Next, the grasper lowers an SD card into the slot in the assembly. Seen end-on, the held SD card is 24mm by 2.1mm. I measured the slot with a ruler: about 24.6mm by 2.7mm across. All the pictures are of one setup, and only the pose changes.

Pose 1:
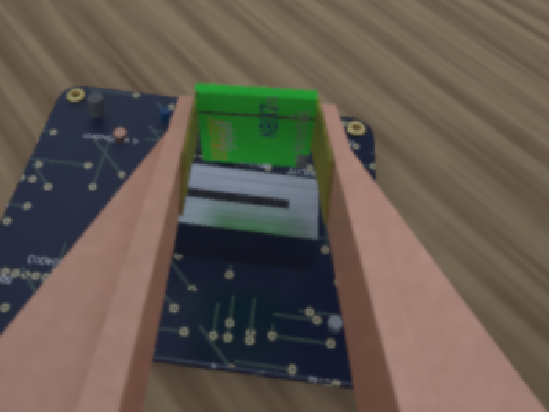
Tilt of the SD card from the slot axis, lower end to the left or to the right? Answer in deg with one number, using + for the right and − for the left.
2.3
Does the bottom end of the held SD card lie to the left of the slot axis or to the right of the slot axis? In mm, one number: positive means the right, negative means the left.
3
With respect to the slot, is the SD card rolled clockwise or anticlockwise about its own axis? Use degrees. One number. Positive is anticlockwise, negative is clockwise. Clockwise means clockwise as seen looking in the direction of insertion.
2.4
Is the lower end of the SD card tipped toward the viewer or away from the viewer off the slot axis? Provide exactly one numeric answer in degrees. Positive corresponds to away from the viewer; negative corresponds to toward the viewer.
14.6

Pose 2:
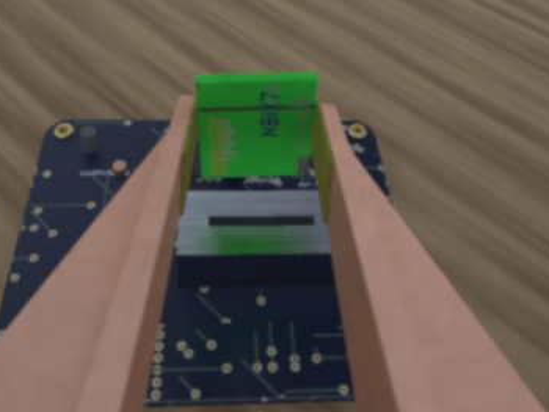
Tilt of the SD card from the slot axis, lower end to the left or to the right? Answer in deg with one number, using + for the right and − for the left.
2.5
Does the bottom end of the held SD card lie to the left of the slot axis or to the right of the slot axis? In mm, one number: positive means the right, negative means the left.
-3
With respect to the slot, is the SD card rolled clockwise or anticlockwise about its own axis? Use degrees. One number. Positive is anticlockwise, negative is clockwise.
-0.3
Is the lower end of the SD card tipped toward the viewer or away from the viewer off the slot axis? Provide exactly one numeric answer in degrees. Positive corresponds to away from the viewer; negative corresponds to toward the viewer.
2.9

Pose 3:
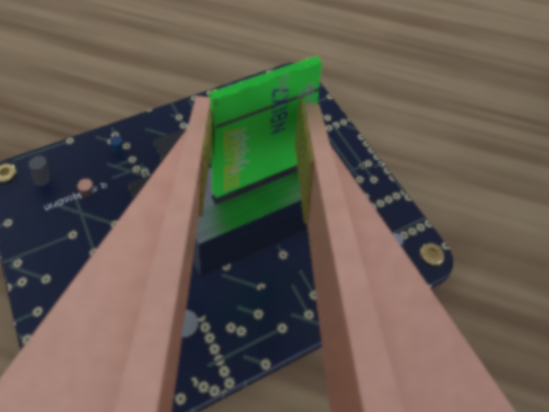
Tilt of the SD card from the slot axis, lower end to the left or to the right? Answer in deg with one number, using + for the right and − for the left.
0.1
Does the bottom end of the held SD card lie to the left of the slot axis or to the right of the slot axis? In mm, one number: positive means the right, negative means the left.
0
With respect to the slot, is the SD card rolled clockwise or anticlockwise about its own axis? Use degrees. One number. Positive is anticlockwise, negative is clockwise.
0.0
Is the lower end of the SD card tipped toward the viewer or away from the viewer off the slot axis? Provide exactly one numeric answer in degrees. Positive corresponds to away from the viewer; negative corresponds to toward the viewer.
0.0

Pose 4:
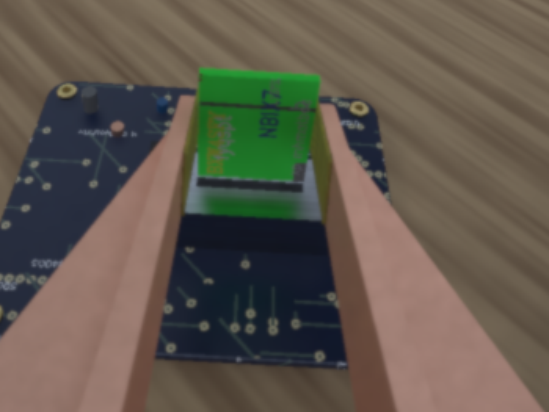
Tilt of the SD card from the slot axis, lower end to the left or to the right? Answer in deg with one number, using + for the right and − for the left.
0.0
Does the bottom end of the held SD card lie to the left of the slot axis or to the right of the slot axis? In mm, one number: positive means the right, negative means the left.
0
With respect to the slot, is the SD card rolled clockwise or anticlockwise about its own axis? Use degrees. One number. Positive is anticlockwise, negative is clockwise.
0.0
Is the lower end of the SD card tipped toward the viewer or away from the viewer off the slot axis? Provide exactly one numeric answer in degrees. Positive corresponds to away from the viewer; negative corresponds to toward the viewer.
0.0

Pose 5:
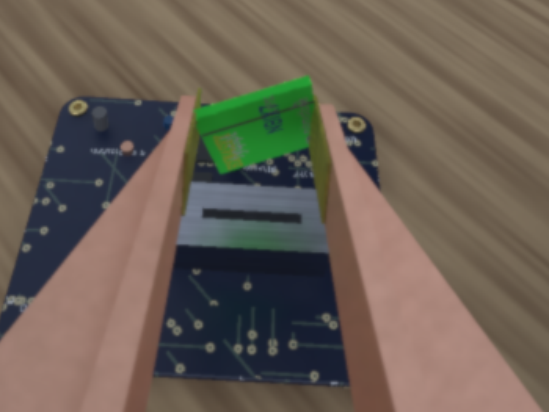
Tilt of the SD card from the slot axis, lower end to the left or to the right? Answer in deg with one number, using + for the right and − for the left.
8.9
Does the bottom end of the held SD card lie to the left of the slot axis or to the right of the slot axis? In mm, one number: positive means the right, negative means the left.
2
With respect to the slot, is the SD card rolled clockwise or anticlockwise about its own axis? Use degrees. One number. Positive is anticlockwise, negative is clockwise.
16.7
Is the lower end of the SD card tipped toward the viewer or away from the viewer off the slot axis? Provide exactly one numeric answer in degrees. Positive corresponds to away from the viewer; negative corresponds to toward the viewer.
13.2

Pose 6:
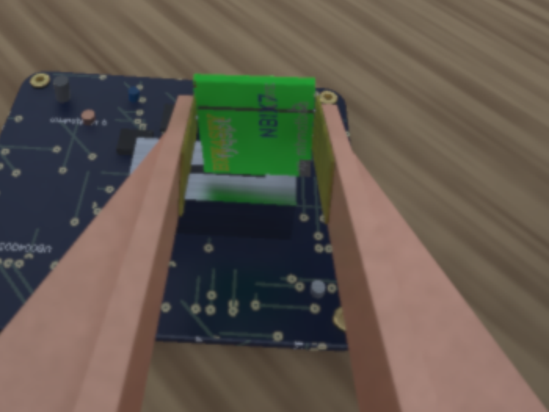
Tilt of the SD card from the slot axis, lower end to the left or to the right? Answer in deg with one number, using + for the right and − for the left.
4.6
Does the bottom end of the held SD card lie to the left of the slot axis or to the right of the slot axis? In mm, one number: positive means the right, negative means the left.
10
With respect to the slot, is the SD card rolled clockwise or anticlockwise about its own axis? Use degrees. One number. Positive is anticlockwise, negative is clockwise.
-2.0
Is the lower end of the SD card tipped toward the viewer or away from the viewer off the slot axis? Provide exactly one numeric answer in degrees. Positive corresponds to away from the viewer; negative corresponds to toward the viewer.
4.7

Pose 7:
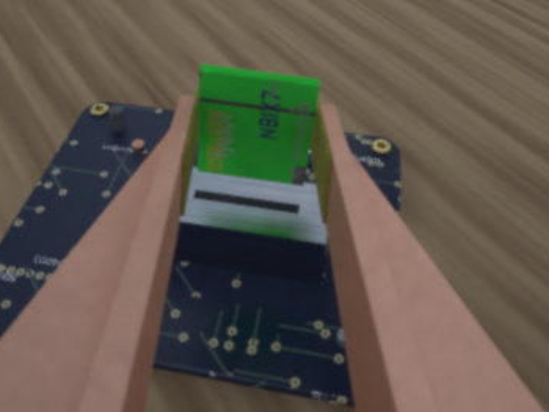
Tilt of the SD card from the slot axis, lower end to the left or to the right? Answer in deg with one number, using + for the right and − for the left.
-3.4
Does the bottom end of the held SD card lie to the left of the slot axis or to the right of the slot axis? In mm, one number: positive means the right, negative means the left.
1
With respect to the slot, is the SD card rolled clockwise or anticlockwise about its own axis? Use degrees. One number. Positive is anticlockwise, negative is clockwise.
4.2
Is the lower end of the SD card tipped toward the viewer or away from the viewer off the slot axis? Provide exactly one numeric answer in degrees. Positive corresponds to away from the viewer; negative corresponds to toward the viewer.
7.0

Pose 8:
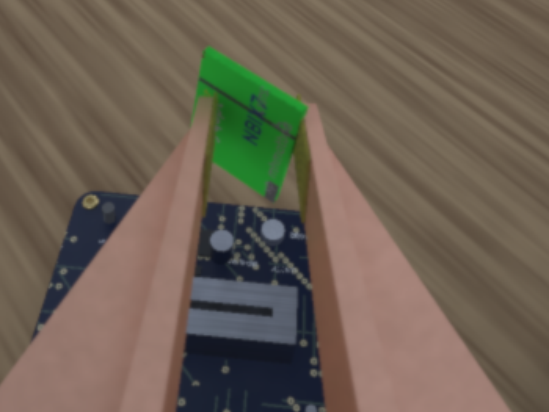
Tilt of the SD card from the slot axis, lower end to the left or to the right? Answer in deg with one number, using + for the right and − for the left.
-6.0
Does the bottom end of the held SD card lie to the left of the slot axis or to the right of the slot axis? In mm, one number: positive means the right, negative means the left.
-2
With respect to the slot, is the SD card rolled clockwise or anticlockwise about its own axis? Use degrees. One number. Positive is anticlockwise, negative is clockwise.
-29.1
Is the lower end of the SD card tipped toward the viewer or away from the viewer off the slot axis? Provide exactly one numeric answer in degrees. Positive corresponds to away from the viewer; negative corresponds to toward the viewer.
0.7
